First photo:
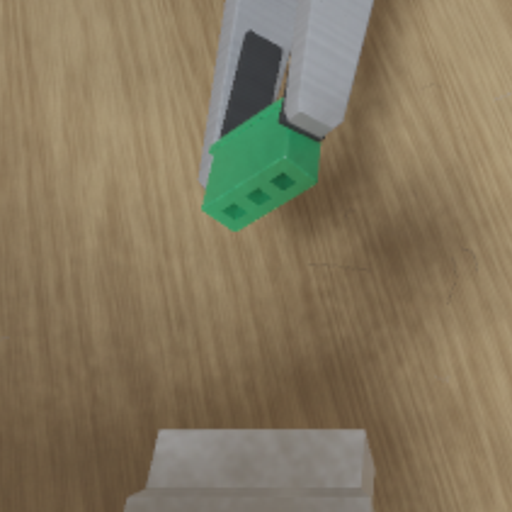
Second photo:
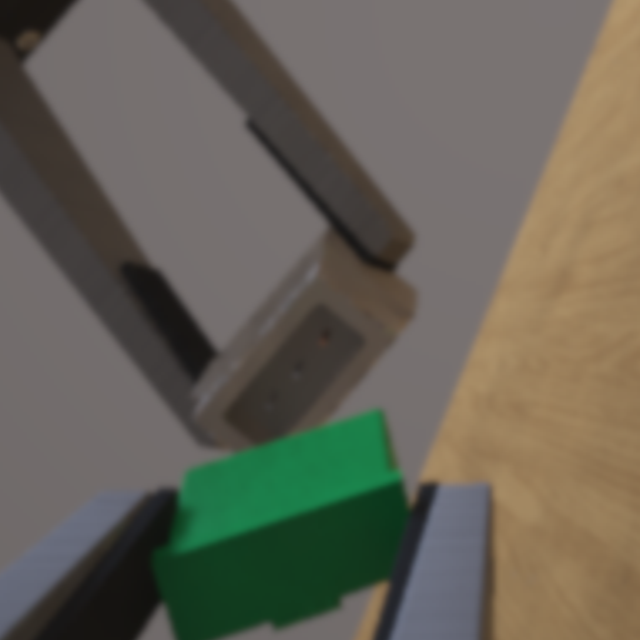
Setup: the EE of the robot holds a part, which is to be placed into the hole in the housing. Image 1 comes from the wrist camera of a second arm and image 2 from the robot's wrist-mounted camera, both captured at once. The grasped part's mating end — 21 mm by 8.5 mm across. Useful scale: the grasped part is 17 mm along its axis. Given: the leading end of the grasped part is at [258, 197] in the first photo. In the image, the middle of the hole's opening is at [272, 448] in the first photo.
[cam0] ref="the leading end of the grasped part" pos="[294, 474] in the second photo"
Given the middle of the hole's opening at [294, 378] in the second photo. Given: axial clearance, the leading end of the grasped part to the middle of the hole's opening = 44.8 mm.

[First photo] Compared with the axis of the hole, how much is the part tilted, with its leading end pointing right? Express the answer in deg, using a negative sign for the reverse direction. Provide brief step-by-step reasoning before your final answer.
Leading end at [258, 197]
10 mm back along its center line: [264, 157]
If it were straight, that would be at [266, 153]
The difference has a component of 1.3 px left
At about 5.6 px/mm, that's 1.3 / 5.6 = 0.2 mm
Its back end leans asin(0.2 / 10) = 1° that way, so its leading end points right
So: 1
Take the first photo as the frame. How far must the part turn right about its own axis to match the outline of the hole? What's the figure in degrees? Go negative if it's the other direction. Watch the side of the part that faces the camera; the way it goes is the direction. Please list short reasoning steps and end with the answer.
Across its leading end, its midline runs from [240, 183] to [276, 209]
Matched to the hole, that would run from [254, 180] to [262, 213]
So it's rolled about 36° left
So: 36
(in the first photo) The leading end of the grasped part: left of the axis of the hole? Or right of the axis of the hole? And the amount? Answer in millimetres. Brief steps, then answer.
Leading end at [258, 197], hole at [272, 448]
Gap along the axis ≈ 44.8 mm
Pushed straight in, it lands at [211, 449]
Its miss has a component of 60.7 px left
Scale that way ≈ 7.19 px/mm
Offset = 60.7 / 7.19 = 8.4 mm
So: Left, 8.4 mm
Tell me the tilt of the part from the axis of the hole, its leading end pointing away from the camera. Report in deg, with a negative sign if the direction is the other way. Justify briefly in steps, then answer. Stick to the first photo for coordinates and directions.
Leading end at [258, 197]
10 mm back along its center line: [264, 157]
If it were straight, that would be at [266, 153]
The difference has a component of 4.4 px away from the camera
At about 3.39 px/mm, that's 4.4 / 3.39 = 1.3 mm
Its back end leans asin(1.3 / 10) = 7° that way, so its leading end points toward the camera
So: -7
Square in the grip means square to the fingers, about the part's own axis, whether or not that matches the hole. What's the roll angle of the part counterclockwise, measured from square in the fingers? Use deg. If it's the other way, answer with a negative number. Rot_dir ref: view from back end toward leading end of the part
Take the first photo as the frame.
12
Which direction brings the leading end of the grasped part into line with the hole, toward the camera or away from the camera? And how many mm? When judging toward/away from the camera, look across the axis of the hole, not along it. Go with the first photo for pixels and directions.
Toward, 3.0 mm
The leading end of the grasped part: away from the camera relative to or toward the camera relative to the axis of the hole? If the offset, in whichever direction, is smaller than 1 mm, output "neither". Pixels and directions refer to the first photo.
Away
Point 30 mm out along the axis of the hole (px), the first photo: [298, 267]
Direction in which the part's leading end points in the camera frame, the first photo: [0.06, 0.72, -0.70]
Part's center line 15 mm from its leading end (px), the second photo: [292, 552]
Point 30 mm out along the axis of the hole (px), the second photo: [257, 472]
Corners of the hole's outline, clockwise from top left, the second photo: [319, 300], [369, 340], [270, 457], [219, 417]
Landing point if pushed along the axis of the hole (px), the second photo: [339, 333]
